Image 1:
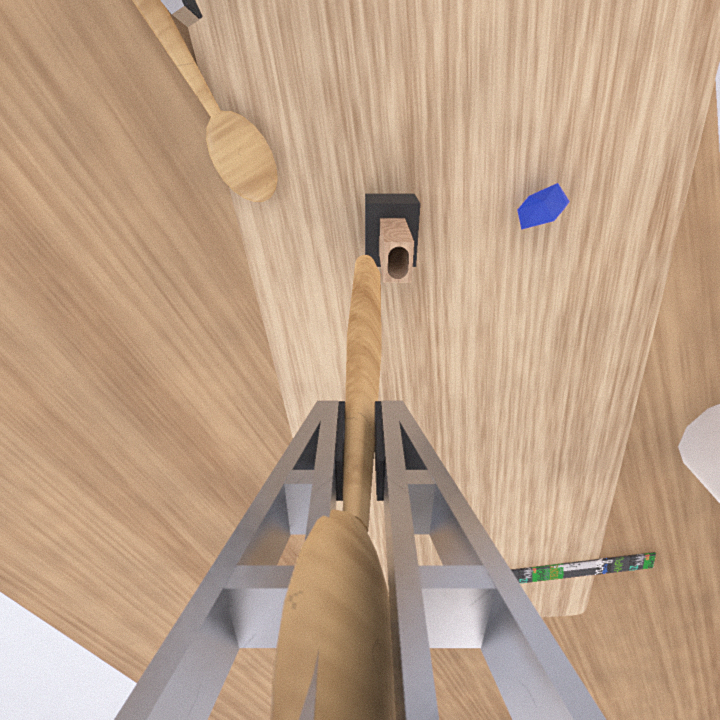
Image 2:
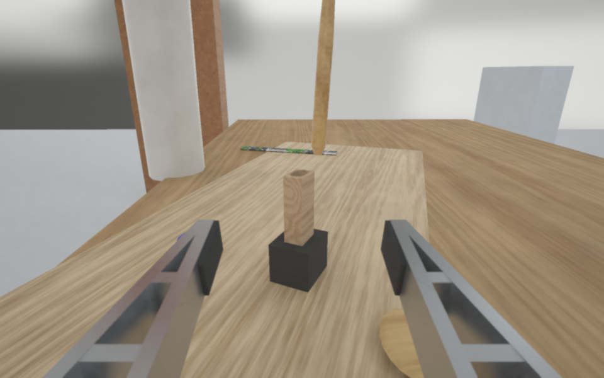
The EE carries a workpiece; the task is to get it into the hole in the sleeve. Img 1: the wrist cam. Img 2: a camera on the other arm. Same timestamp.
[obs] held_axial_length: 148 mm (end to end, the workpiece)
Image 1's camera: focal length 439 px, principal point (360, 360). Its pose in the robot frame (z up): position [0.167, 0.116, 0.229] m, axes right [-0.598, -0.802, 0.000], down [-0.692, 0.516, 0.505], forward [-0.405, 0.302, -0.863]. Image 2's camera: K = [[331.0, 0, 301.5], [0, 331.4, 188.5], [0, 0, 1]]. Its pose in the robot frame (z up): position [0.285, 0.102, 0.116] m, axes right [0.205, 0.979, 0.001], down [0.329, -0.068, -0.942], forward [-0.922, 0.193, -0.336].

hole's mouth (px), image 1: (398, 263)
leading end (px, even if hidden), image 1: (368, 265)
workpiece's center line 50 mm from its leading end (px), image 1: (364, 337)
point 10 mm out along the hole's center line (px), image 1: (400, 271)
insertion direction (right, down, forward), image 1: [0.00, -0.50, 0.86]
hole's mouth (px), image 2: (299, 173)
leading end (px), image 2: (317, 153)
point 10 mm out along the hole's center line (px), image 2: (299, 155)
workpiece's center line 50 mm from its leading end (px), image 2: (325, 47)
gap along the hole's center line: 12.6 mm
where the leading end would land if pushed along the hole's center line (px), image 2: (317, 177)
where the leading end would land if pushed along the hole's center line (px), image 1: (367, 255)
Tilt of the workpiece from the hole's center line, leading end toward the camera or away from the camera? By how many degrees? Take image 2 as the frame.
toward, 2°
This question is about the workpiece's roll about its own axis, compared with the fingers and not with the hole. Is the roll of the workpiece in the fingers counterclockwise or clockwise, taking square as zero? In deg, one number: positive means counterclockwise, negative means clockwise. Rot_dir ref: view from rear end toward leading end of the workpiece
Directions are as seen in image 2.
+28
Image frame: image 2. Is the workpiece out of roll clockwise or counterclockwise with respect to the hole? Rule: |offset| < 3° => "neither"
counterclockwise
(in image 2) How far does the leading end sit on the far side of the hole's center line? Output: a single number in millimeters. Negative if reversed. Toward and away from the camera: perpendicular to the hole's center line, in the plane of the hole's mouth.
-7.6
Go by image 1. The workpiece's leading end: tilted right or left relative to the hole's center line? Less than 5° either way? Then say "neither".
neither
